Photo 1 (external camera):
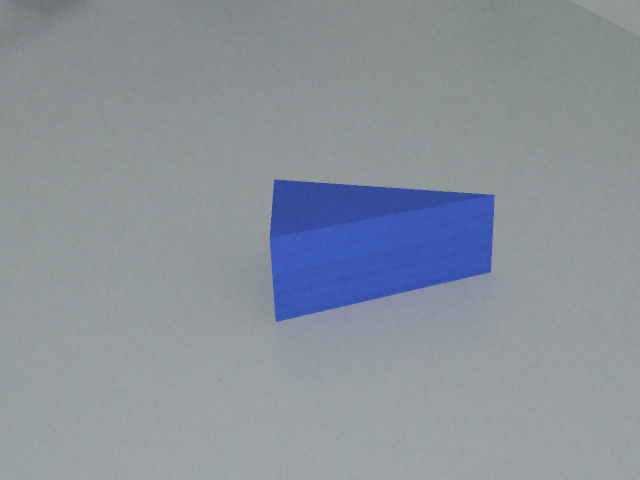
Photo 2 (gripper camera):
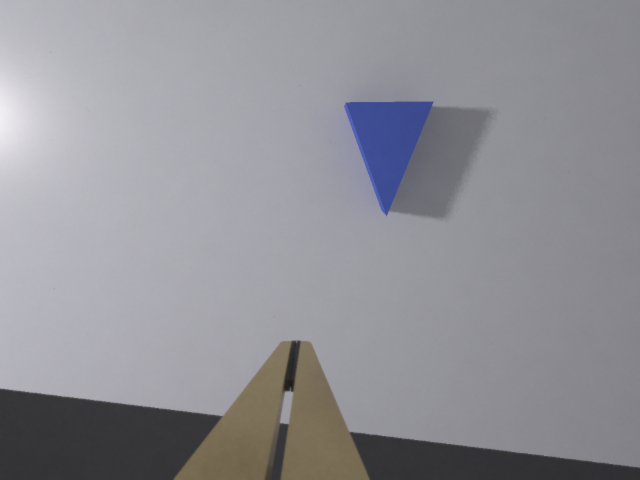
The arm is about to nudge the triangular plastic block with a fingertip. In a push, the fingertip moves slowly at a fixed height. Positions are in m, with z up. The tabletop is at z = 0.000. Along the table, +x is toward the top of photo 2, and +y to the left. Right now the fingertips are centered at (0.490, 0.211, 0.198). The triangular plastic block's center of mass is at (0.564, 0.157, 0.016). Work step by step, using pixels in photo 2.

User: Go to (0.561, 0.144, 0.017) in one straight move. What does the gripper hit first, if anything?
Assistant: Path of the gripper's tip: (296, 345) to (403, 145)
Height above the table: 0.198 m to 0.017 m
After 0.191 m, a finger hits the triangular plastic block at (399, 150).
Answer: The triangular plastic block
